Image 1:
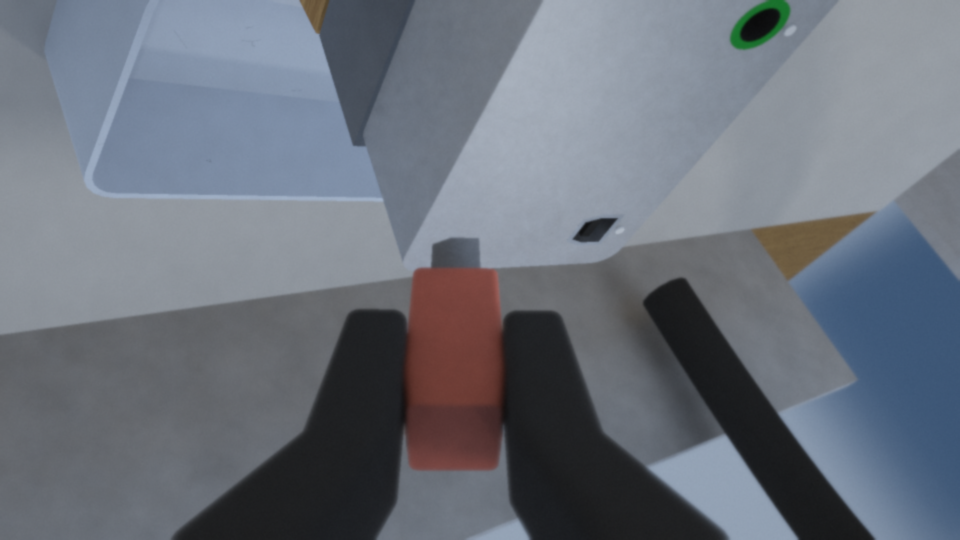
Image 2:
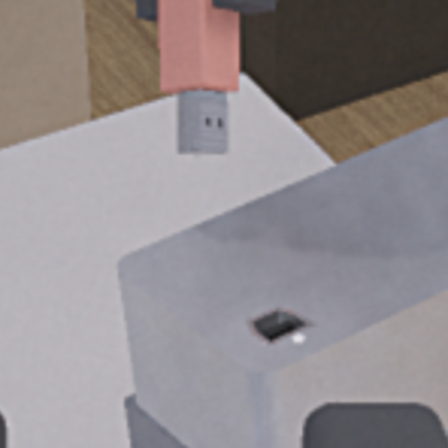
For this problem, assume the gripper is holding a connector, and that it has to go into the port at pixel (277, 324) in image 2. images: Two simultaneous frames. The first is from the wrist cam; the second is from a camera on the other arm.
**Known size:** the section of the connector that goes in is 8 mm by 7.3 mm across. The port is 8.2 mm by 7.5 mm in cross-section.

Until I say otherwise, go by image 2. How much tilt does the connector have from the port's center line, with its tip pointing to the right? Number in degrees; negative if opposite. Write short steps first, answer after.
Tip at (200, 153)
20 mm back along its center line: (199, 50)
If it were straight, that would be at (190, 60)
The difference has a component of 9.2 px to the right
At about 5.2 px/mm, that's 9.2 / 5.2 = 1.8 mm
Its tail end leans asin(1.8 / 20) = 5° that way, so its tip points to the left
Answer: -5
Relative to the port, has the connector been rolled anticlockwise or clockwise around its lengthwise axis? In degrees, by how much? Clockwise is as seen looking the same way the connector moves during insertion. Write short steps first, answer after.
Across its tip, its midline runs from (186, 154) to (215, 152)
Matched to the port, that would run from (191, 154) to (210, 151)
So it's rolled about 17° anticlockwise
Answer: anticlockwise, 17 deg
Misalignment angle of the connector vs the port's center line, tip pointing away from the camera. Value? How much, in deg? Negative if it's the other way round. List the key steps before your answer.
If it were straight, the connector would be seen about 62° from end-on
It's seen about 95° from end-on
Its tail end leans 95 - 62 = 33° further from the camera, so its tip points nearer to the camera
Answer: -33
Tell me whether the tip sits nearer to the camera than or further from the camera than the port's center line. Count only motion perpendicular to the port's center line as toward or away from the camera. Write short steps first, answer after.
Image 2: tip at (200, 153), port at (277, 324)
Image 1: tip at (455, 259), port at (593, 230)
Let g be the gap along the axis, d the offset away from image 2's camera, and s the offset to the right in image 2
s ≈ -10.9 mm
In image 2 it looks 34.6 mm out along the axis: 0.83 g + 0.56 d + 0.01 s = 34.6
In image 1 it looks -5.0 mm out along the axis: 0.89 g - 0.45 d - 0.12 s = -5.0
Solving: g = 13.9 mm, d = 41.4 mm
Answer: further
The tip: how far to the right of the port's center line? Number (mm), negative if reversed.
-10.9
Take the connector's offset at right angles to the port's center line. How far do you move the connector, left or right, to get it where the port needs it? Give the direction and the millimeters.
10.9 mm right
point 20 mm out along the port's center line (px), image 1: (632, 314)
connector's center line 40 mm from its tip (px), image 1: (454, 428)
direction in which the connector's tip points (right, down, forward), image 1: [-0.02, -0.50, 0.86]
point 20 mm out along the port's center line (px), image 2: (268, 229)
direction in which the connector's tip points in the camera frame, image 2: [0.01, 1.00, -0.01]
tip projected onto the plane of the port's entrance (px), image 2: (207, 214)
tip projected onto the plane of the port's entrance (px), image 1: (431, 191)
